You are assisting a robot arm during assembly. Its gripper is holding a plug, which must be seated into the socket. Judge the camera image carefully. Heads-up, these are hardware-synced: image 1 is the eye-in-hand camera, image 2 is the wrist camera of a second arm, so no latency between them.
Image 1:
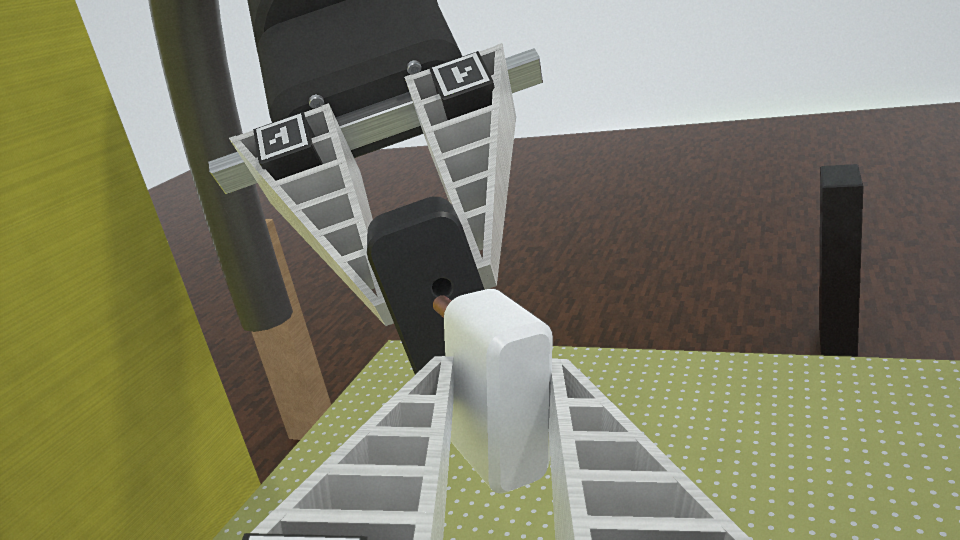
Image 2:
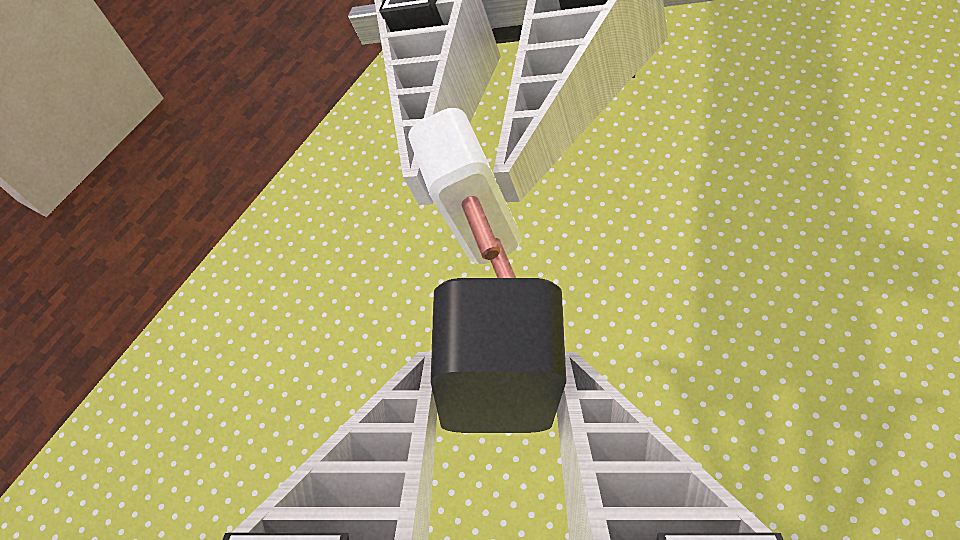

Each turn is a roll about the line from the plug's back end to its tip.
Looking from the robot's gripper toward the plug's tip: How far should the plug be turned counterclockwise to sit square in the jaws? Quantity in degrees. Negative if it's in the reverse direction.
-2
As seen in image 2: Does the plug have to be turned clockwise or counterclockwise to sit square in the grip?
Counterclockwise
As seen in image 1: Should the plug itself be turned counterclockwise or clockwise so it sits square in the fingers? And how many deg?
Clockwise, 2°
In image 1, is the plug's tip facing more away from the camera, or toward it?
Away
